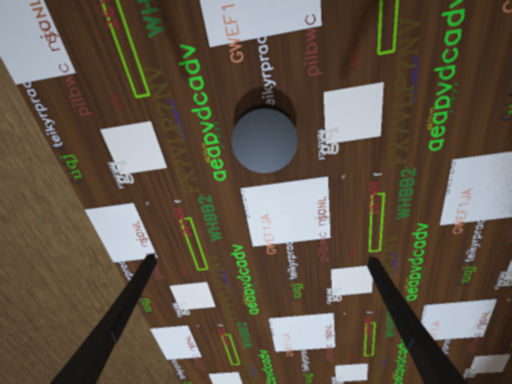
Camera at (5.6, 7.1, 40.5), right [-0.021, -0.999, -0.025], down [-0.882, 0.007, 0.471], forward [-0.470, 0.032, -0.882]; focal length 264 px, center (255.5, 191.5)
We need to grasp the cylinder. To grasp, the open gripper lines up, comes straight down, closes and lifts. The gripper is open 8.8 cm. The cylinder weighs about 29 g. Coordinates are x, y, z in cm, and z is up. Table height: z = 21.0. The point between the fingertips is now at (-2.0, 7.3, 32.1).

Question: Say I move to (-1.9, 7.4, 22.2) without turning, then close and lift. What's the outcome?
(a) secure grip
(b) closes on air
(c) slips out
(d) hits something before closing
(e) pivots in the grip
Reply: c

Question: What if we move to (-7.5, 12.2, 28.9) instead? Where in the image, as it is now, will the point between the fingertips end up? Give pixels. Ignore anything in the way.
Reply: (184, 290)

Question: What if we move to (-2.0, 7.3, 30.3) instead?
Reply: (261, 232)
